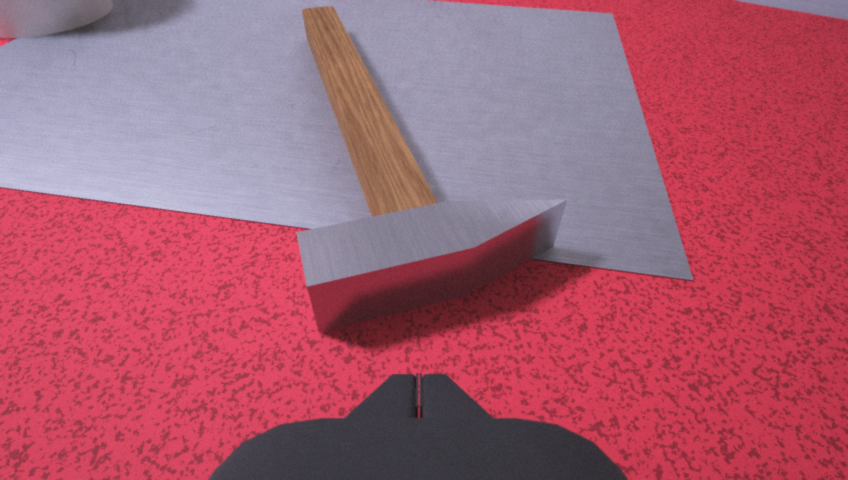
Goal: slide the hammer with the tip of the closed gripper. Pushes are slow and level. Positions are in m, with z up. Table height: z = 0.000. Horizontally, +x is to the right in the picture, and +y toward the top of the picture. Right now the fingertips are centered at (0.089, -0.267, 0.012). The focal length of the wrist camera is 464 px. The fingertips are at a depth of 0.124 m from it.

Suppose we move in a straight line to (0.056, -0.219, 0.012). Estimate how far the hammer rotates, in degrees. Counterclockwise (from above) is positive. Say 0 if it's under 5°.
-23

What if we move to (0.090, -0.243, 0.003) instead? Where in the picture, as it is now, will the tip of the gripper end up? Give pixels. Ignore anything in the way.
(421, 333)
